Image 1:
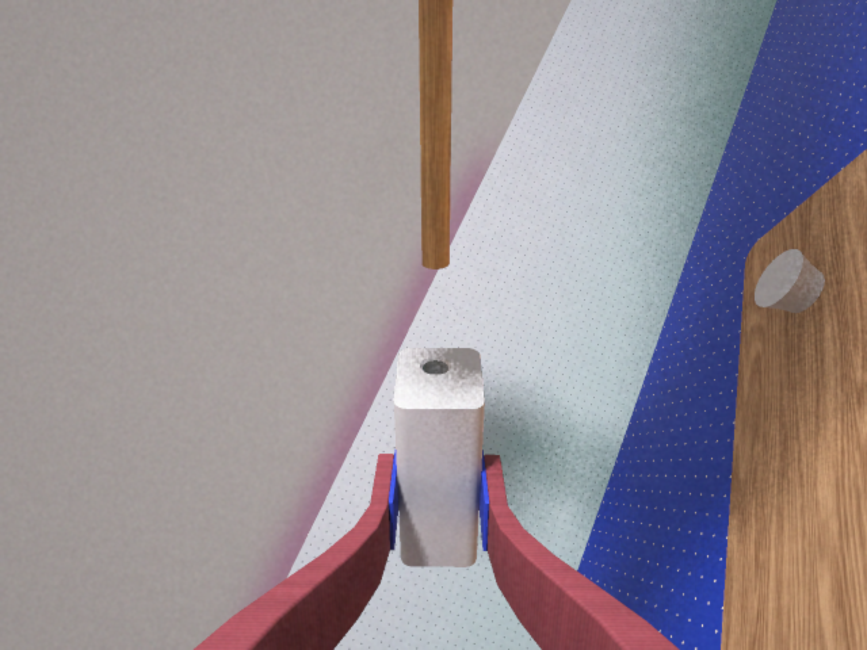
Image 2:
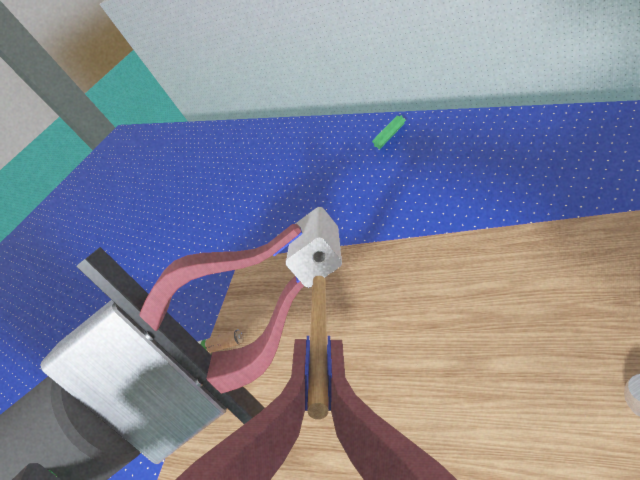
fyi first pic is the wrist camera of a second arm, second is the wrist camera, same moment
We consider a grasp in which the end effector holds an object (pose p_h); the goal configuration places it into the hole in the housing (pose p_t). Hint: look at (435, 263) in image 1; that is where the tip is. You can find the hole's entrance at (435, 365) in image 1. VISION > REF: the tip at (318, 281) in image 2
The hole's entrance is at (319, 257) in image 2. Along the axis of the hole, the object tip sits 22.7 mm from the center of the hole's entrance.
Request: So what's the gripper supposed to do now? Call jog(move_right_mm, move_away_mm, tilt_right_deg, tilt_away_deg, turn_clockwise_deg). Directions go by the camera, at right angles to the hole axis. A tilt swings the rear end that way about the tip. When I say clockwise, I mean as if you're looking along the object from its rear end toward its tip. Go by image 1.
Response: jog(0.0, 0.0, 0, 0, 0)

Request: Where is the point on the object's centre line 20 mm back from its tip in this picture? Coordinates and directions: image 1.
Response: (435, 154)

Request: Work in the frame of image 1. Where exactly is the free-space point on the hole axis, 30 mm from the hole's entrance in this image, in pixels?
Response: (435, 226)

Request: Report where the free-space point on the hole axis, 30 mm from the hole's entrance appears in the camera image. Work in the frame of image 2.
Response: (318, 290)

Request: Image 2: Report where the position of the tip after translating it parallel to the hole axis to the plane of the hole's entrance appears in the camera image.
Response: (319, 257)

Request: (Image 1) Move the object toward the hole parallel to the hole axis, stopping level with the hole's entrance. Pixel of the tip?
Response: (435, 365)

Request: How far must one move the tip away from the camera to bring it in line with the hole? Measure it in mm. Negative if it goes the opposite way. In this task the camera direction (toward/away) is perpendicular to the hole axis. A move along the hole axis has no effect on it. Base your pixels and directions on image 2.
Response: 0
